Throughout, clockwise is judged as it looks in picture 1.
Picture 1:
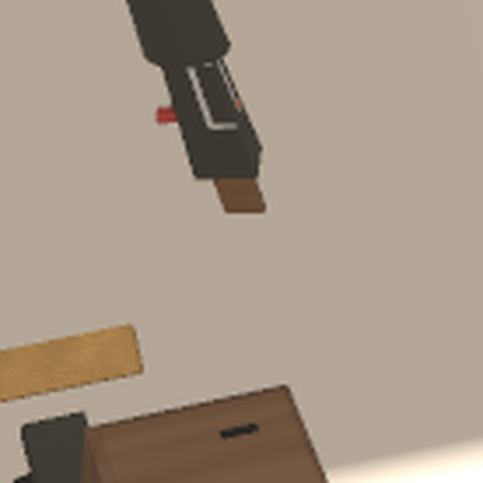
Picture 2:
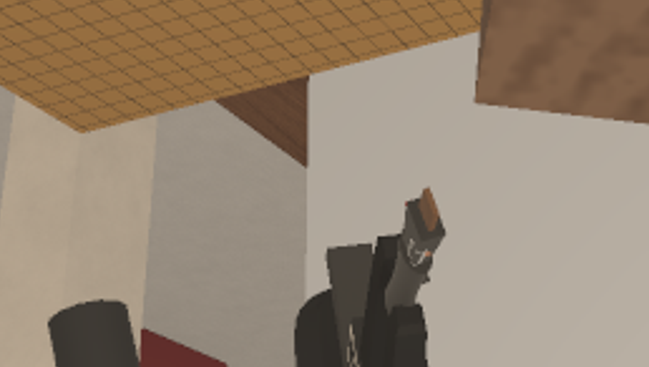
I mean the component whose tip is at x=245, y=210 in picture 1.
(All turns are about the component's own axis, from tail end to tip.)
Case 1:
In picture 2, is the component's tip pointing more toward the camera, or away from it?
toward
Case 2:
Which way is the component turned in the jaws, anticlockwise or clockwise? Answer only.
clockwise
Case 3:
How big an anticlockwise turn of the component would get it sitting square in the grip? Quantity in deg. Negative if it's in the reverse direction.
11
